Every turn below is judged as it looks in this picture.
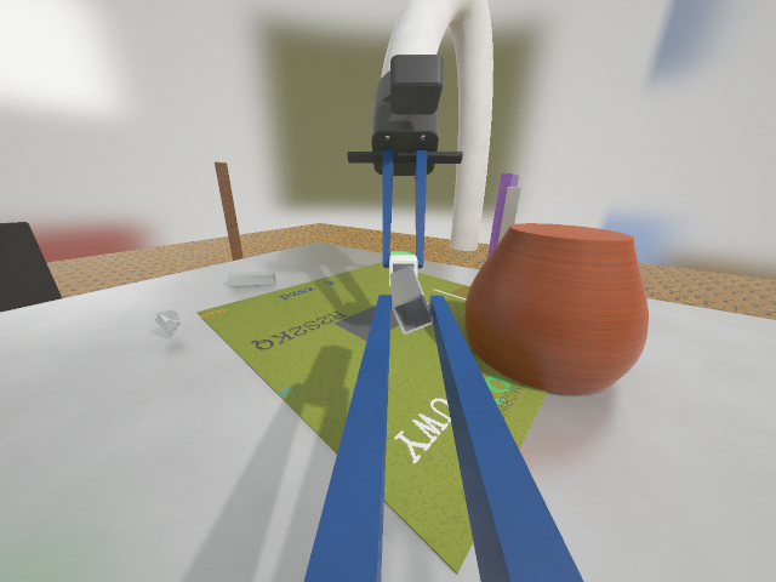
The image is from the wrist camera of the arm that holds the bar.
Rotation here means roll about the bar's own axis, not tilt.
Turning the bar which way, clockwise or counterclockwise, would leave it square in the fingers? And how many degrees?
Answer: Clockwise, 23°

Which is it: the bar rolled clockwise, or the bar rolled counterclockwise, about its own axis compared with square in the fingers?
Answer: Counterclockwise
